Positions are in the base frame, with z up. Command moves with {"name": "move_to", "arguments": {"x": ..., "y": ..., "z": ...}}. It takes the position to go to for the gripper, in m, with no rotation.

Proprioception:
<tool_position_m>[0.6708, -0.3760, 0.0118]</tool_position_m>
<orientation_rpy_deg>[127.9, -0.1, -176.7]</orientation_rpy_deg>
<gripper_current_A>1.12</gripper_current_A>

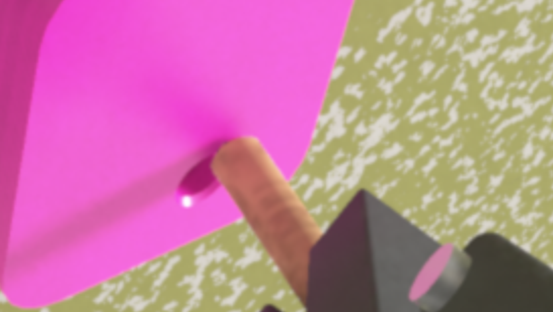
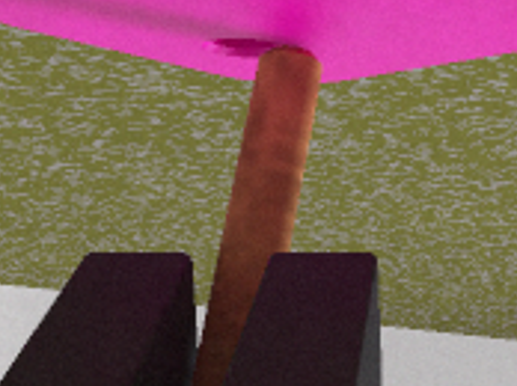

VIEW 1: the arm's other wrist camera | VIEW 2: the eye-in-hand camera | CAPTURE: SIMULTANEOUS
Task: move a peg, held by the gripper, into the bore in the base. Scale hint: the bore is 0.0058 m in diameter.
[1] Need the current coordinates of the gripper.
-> [0.6708, -0.3760, 0.0118]
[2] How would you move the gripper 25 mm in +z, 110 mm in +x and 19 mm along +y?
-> {"name": "move_to", "arguments": {"x": 0.7808, "y": -0.3570, "z": 0.0368}}
